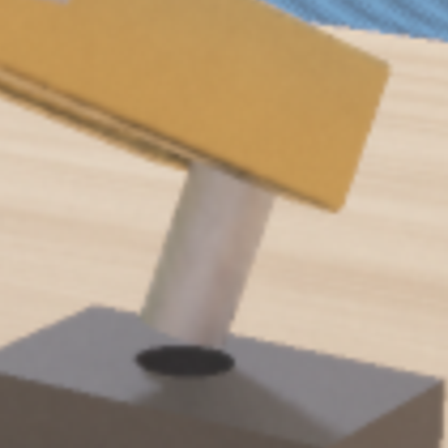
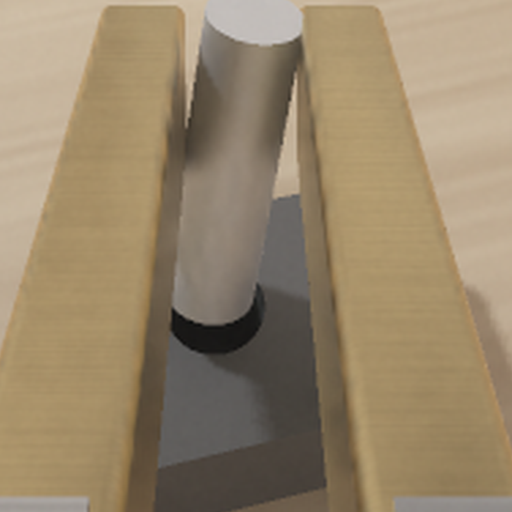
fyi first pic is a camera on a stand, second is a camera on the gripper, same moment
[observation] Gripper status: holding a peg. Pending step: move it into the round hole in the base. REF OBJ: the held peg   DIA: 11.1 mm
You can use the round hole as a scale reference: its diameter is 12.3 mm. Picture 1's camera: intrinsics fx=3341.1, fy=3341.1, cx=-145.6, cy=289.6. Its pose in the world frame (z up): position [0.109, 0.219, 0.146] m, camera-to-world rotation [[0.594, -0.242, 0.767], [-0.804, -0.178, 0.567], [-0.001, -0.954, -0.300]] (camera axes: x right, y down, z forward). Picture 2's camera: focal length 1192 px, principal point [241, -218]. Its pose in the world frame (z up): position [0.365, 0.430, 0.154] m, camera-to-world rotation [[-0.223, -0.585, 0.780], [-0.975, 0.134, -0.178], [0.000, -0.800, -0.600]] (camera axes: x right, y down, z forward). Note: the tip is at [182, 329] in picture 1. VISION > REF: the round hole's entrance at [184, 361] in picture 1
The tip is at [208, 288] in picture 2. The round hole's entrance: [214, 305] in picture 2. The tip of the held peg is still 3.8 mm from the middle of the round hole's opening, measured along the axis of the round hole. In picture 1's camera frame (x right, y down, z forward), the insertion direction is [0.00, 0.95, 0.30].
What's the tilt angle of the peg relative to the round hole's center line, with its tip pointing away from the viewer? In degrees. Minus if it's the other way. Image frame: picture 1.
-6

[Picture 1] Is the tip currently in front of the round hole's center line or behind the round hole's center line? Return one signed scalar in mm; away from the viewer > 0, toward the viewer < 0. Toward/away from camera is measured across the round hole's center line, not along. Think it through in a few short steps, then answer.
Picture 1: tip at [182, 329], round hole at [184, 361]
Picture 2: tip at [208, 288], round hole at [214, 305]
Let g be the gap along the axis, d the offset away from picture 1's camera, and s the offset to the right in picture 1
s ≈ -0.5 mm
In picture 1 it looks 3.8 mm out along the axis: 0.95 g + 0.32 d = 3.8
In picture 2 it looks -0.7 mm across the axis (right is positive): -0.66 d + 0.75 s = -0.7
Solving: g = 3.8 mm, d = 0.5 mm
Answer: 0.5

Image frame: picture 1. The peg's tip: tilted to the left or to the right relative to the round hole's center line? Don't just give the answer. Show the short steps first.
Tip at [182, 329]
10 mm back along its center line: [208, 253]
If it were straight, that would be at [184, 251]
The difference has a component of 24.0 px to the right
At about 8.33 px/mm, that's 24.0 / 8.33 = 2.9 mm
Its top leans asin(2.9 / 10) = 17° that way, so its tip points to the left
Answer: left
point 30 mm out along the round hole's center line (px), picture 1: [192, 121]
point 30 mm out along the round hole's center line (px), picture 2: [211, 154]
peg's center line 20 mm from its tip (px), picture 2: [231, 152]
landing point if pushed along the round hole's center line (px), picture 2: [209, 305]
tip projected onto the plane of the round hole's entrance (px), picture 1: [181, 359]

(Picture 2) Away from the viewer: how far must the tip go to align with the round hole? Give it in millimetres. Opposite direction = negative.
-0.1

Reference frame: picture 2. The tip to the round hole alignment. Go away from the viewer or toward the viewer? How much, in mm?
toward, 0.1 mm

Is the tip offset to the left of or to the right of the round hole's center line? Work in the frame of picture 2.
left
